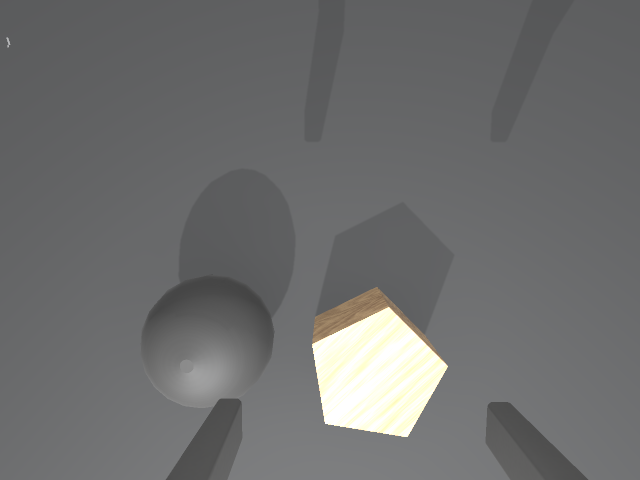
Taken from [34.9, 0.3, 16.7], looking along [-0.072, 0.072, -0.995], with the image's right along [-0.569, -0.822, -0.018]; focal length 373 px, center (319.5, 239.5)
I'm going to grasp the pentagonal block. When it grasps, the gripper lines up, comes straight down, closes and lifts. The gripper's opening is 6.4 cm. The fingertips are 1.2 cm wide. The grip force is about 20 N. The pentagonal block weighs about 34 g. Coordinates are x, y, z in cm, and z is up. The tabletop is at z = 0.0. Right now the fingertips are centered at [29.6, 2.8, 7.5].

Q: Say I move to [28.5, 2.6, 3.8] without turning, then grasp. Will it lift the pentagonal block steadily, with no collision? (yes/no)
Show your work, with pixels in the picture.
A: Open fingertips: [287, 382] and [464, 384]
Their height above the table: 3.8 cm
Way in: clear.
Between the pads: nothing. They close 0.5 cm short of it.
Answer: no

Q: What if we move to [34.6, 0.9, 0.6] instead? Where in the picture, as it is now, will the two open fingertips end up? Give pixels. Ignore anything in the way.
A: [247, 215] and [394, 216]

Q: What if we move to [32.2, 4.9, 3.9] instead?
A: [175, 337] and [354, 339]

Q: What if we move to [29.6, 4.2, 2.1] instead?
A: [245, 362] and [402, 364]
